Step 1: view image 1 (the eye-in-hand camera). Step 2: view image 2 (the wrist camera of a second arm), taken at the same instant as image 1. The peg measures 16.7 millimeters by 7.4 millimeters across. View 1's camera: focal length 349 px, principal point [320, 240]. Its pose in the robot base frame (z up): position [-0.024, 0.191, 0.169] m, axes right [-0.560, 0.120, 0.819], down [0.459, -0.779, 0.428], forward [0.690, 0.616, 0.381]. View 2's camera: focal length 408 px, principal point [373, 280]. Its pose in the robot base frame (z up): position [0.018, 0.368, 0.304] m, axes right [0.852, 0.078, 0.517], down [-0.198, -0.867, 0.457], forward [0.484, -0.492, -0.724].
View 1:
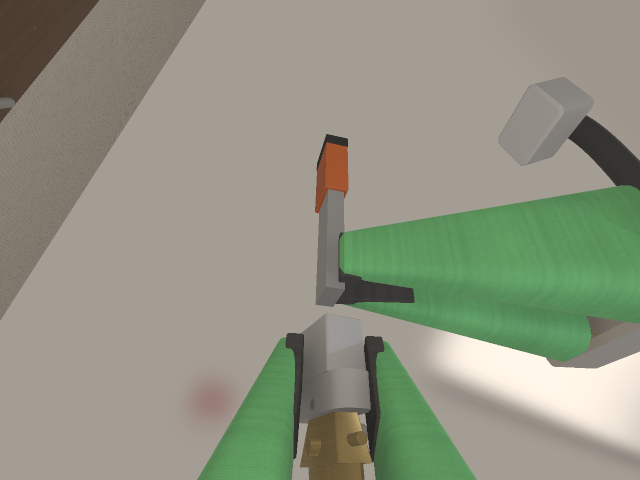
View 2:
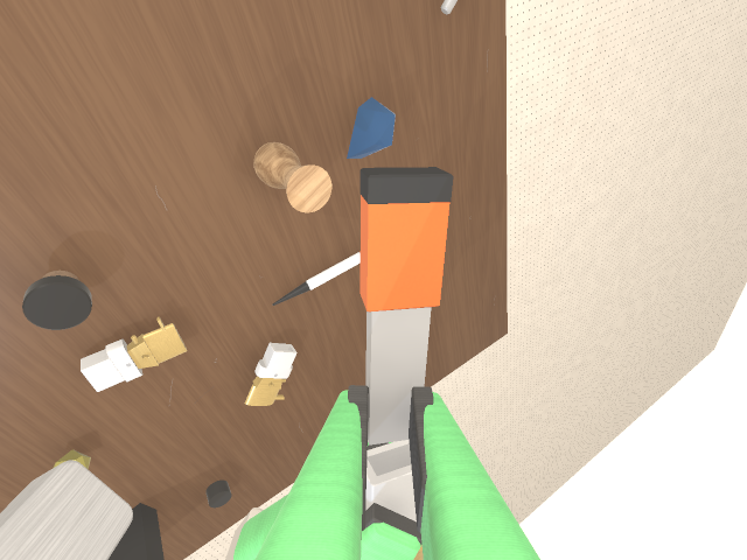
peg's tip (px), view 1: [329, 297]
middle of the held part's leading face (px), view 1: [328, 327]
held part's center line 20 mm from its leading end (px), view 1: [330, 384]
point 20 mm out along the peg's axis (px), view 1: [328, 348]
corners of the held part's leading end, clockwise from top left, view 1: [297, 335], [325, 312], [362, 319], [330, 340]
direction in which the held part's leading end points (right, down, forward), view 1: [-0.02, -0.82, 0.57]
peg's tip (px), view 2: [392, 433]
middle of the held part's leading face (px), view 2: [395, 458]
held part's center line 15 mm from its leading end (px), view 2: [394, 491]
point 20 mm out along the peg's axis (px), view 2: [389, 476]
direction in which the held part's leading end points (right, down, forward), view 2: [0.02, -0.93, -0.36]
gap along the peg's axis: 11.6 mm
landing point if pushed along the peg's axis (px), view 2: [397, 432]
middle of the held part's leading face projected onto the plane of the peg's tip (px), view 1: [328, 299]

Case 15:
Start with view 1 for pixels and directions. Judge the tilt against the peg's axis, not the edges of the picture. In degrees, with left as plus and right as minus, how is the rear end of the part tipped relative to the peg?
-3°

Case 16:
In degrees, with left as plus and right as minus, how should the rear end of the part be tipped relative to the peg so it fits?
+3°

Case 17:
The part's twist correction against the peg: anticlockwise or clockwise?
The twist correction is anticlockwise.

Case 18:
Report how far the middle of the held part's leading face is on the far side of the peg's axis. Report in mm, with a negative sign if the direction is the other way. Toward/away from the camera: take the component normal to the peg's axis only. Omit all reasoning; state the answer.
1.7

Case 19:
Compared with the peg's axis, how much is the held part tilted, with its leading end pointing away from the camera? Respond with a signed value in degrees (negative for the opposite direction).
0

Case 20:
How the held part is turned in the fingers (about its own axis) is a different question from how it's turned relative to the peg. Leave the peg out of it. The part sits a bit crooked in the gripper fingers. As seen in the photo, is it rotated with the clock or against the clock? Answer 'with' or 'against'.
with

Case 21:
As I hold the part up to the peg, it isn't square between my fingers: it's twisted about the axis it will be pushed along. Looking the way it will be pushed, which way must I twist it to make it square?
Counterclockwise

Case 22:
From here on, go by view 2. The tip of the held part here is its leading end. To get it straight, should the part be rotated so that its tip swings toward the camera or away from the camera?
Toward the camera

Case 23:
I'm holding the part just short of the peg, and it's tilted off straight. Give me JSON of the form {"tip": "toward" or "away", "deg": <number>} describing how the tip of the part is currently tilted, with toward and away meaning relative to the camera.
{"tip": "away", "deg": 3}
